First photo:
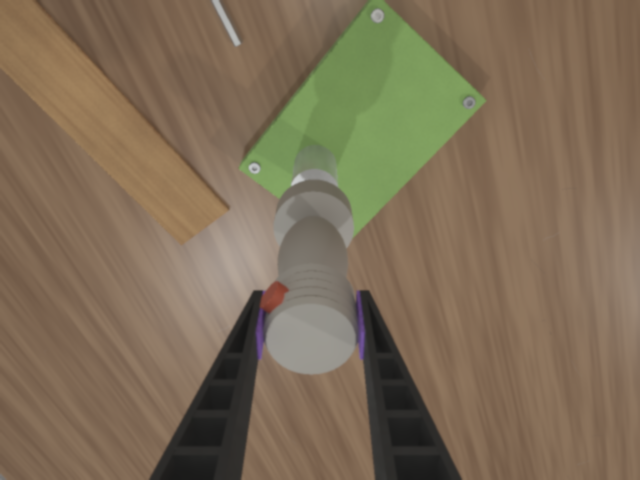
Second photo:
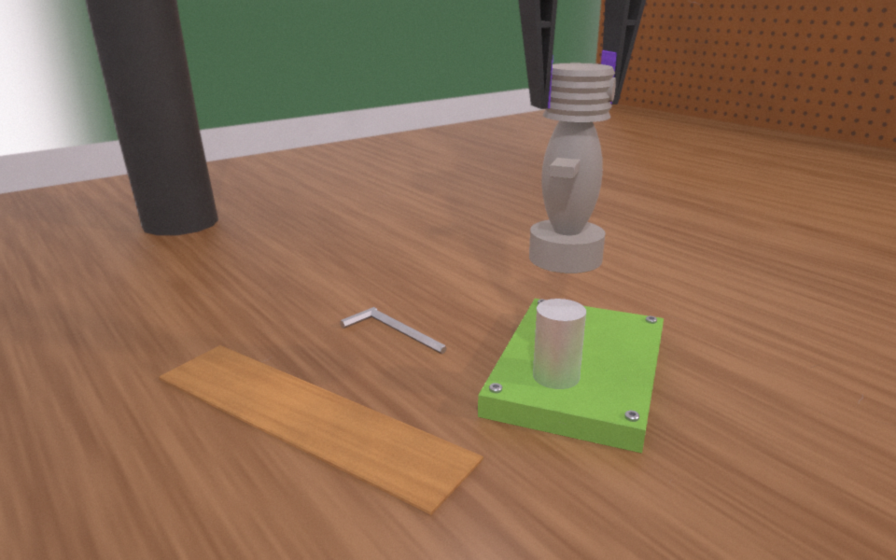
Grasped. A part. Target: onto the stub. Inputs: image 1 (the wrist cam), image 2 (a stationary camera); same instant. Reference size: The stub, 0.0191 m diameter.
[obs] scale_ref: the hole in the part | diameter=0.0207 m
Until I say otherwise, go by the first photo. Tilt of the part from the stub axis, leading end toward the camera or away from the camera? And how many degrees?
0°
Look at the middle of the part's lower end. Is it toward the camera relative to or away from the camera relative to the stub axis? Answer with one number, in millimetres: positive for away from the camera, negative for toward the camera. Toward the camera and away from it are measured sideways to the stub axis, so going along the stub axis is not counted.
0.0
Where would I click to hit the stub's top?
[314, 191]
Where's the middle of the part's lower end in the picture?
[314, 214]
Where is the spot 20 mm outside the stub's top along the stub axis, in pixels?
[314, 213]
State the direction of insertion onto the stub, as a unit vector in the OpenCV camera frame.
[0.00, -0.47, 0.88]
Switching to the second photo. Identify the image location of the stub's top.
[561, 309]
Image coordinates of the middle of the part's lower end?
[565, 259]
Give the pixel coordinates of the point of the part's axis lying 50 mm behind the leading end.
[575, 126]
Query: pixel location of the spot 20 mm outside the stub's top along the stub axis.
[565, 262]
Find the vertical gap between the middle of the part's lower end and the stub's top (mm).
21.3 mm
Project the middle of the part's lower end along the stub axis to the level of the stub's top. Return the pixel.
[561, 309]
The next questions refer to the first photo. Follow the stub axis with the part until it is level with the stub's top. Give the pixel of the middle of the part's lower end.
[314, 191]
